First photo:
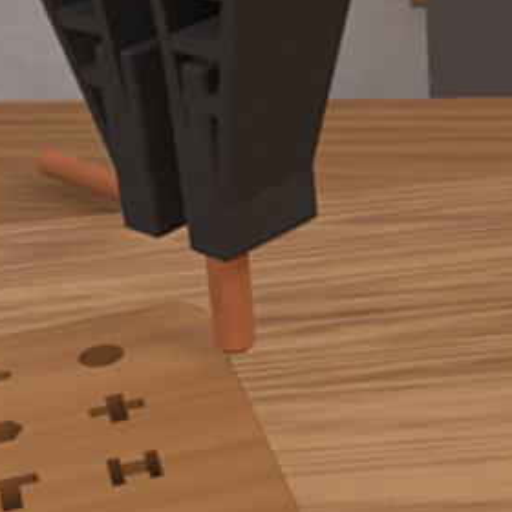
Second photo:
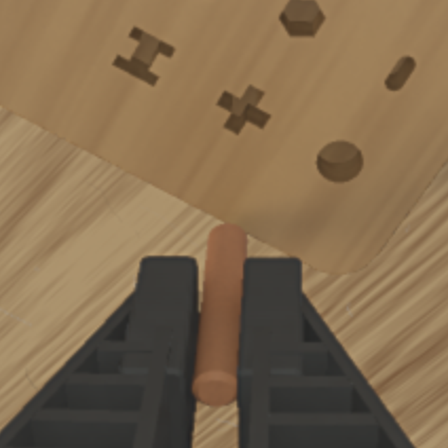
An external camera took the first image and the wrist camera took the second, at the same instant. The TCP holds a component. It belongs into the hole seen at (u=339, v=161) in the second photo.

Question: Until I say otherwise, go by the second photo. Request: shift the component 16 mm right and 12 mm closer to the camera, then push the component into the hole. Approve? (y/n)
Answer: No. Swing the component's tail end 2.3° closer to the camera, pivoting on its tip. Then make that move, and slide it straight in.
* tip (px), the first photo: (235, 346)
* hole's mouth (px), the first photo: (101, 355)
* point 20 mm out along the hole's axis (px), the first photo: (77, 228)
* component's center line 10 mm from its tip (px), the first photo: (229, 281)
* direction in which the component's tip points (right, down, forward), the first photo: [0.08, 0.85, 0.52]
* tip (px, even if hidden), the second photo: (228, 237)
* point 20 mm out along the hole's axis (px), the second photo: (346, 232)
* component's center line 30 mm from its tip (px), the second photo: (218, 365)
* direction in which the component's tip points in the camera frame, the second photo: [0.07, -0.49, 0.87]
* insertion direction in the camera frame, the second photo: [0.08, -0.45, 0.89]
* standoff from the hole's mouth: 1 mm
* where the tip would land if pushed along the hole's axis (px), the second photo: (228, 232)
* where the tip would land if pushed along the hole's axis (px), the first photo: (236, 354)
